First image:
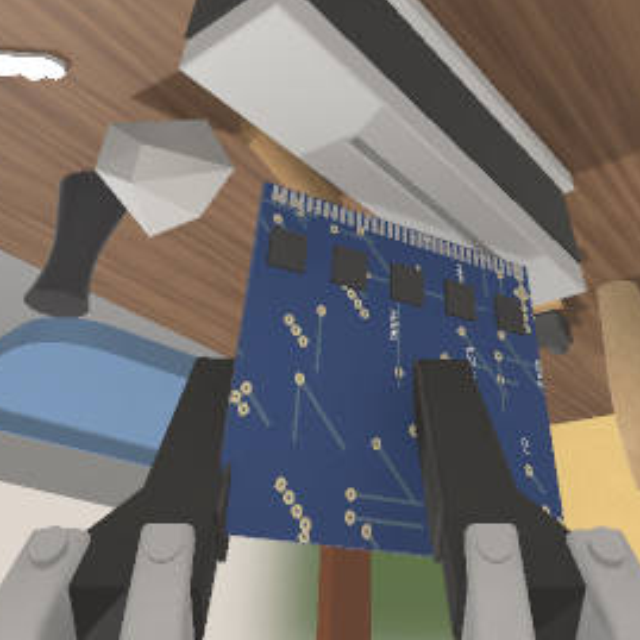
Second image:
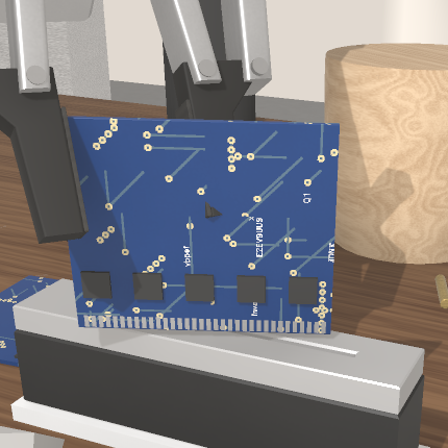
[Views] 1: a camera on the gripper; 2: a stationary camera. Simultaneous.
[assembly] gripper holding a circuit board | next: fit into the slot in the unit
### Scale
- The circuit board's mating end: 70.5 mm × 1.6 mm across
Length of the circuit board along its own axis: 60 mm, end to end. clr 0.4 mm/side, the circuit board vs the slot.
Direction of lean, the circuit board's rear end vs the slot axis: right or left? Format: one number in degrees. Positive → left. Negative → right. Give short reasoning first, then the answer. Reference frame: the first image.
Leading end at (405, 228)
50 mm back along its center line: (409, 486)
If it were straight, that would be at (418, 482)
The difference has a component of 10.2 px left
At about 5.78 px/mm, that's 10.2 / 5.78 = 1.8 mm
Its rear end leans asin(1.8 / 50) = 2° that way, so its leading end points right
Final answer: 2
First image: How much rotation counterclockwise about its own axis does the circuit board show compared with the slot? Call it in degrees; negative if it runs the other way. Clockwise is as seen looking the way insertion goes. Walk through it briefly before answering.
Across its leading end, its midline runs from (270, 184) to (519, 266)
Matched to the slot, that would run from (307, 159) to (479, 281)
So it's rolled about 22° counterclockwise
Final answer: 22
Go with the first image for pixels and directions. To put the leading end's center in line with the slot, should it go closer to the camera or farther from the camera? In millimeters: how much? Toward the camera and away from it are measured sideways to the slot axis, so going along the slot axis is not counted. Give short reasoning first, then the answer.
The first image: leading end at (405, 228), slot at (447, 220)
The second image: leading end at (204, 329), slot at (237, 330)
Let g be the gap along the axis, d the offset away from the first image's camera, and s the offset to the right in the first image
s ≈ -9.7 mm
In the first image it looks 1.1 mm out along the axis: 0.85 g + 0.53 d + 0.02 s = 1.1
In the second image it looks 0.4 mm out along the axis: 0.9 g - 0.37 d + 0.23 s = 0.4
Solving: g = 2.4 mm, d = -1.4 mm
Final answer: farther, 1.4 mm
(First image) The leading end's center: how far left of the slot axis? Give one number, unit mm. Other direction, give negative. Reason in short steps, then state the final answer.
Leading end at (405, 228), slot at (447, 220)
Gap along the axis ≈ 2.4 mm
Pushed straight in, it lands at (405, 219)
Its miss has a component of 42.3 px left
Scale that way ≈ 4.36 px/mm
Offset = 42.3 / 4.36 = 9.7 mm
Final answer: 9.7
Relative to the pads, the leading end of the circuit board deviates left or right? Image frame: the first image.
right
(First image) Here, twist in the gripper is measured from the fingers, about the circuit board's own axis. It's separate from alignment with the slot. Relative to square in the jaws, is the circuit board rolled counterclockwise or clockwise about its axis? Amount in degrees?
clockwise, 29°
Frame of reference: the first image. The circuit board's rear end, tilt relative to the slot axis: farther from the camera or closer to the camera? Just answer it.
farther
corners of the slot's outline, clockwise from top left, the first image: (350, 145), (359, 141), (522, 277), (514, 280)
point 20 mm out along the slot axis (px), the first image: (456, 303)
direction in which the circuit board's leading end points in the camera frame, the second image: [-0.02, 0.87, 0.48]
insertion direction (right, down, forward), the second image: [-0.01, 0.91, 0.42]
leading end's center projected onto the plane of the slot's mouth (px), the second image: (205, 337)
